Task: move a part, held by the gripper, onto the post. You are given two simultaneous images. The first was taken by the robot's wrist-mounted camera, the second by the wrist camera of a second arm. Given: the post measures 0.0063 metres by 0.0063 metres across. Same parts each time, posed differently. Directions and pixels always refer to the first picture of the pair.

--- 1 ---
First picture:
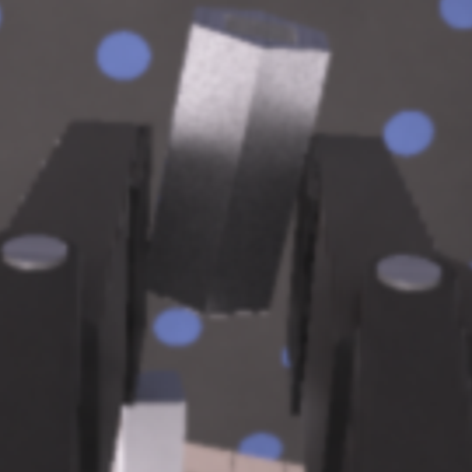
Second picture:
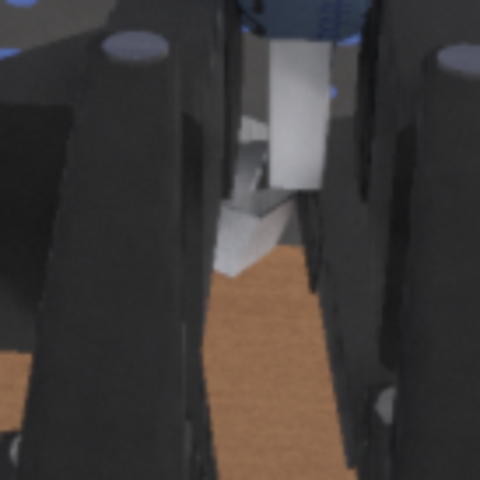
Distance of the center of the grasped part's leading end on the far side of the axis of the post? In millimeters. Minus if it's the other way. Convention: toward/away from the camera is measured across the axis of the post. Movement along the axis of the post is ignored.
+4.0
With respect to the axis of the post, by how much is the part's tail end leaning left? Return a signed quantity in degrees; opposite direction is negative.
-8.4
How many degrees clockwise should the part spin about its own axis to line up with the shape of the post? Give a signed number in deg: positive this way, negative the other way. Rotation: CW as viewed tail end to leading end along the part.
-10.5
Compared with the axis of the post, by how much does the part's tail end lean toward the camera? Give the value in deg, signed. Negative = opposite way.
-1.3
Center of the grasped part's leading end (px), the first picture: [205, 286]
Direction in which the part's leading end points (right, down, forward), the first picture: [-0.19, 0.94, 0.29]

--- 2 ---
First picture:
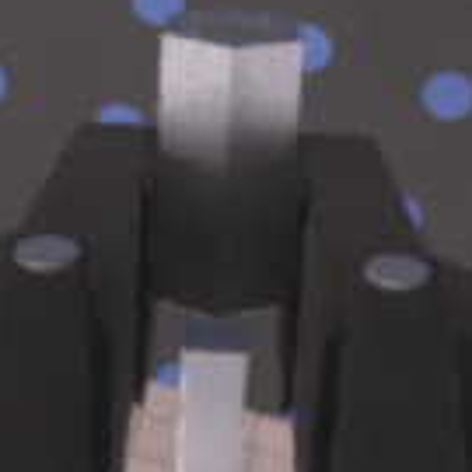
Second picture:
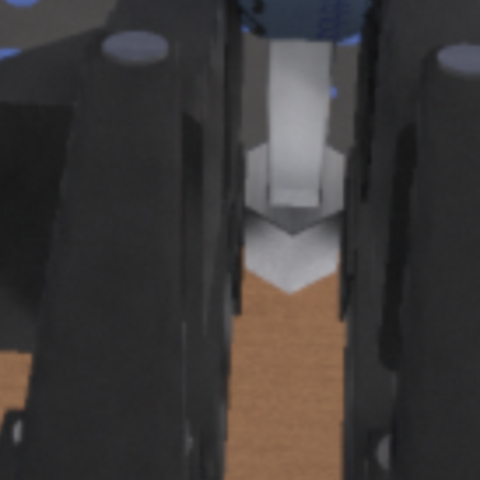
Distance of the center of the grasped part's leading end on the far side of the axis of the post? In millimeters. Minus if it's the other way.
0.0
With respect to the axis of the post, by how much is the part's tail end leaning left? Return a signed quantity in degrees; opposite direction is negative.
0.0
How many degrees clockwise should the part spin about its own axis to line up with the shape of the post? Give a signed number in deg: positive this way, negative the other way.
0.0
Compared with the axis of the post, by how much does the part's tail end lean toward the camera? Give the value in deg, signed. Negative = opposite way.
0.0
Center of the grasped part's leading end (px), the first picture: [218, 287]
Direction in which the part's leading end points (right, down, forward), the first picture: [-0.05, 0.95, 0.32]

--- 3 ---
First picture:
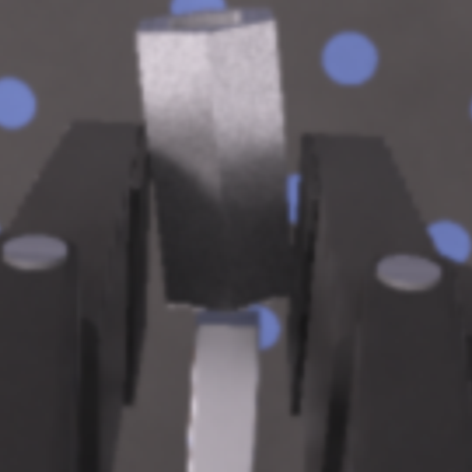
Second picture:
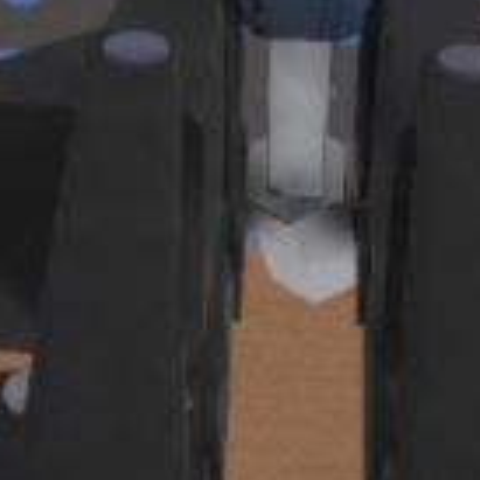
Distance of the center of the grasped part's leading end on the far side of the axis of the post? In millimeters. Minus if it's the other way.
+0.1
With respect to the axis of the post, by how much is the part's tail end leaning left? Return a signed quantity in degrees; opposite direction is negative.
+8.1
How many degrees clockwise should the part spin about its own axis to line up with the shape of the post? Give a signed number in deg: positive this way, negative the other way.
+1.5
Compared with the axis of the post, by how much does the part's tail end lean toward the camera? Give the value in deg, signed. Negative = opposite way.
+5.2
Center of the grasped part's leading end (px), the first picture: [230, 287]
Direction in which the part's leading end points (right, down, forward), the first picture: [0.09, 0.97, 0.22]

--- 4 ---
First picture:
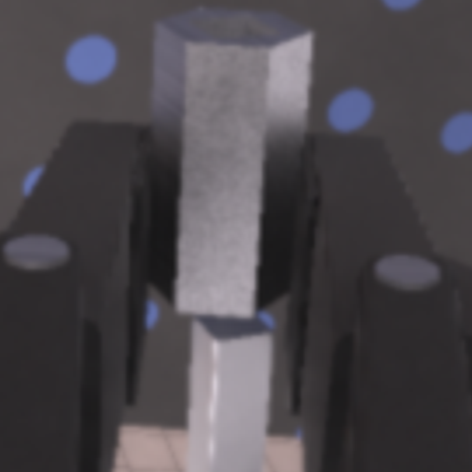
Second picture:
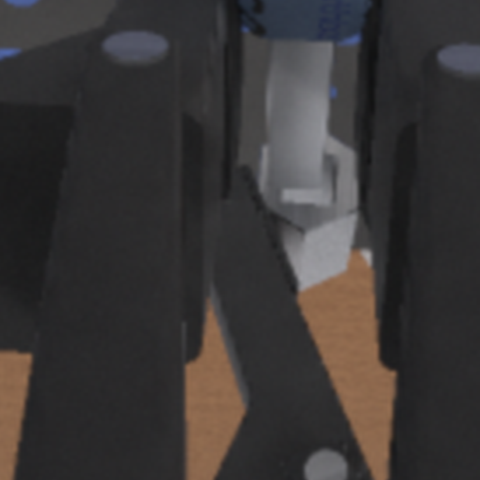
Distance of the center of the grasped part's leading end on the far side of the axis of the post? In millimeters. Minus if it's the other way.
-0.8
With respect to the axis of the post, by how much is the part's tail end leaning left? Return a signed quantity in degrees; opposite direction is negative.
-0.4
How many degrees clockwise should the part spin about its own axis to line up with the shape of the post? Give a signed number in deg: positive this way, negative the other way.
+2.6
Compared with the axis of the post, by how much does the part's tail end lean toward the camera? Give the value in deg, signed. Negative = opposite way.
-0.5
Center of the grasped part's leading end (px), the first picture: [219, 287]
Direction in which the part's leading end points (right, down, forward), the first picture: [-0.05, 0.95, 0.32]

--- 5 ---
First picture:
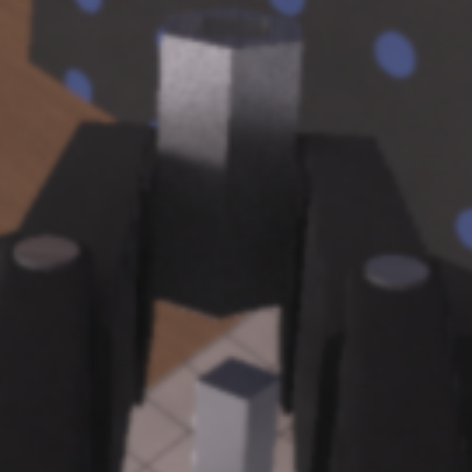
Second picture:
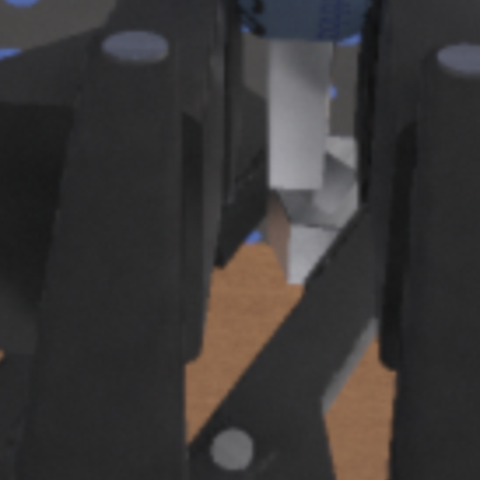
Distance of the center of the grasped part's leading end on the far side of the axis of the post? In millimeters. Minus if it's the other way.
+3.0
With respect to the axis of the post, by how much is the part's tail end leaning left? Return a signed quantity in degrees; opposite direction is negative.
0.0
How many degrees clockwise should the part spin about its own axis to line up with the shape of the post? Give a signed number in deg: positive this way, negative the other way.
+34.1
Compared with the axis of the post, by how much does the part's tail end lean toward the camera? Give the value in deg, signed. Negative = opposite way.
0.0
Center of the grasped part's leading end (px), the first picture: [218, 287]
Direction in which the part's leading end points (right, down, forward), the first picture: [-0.05, 0.95, 0.32]
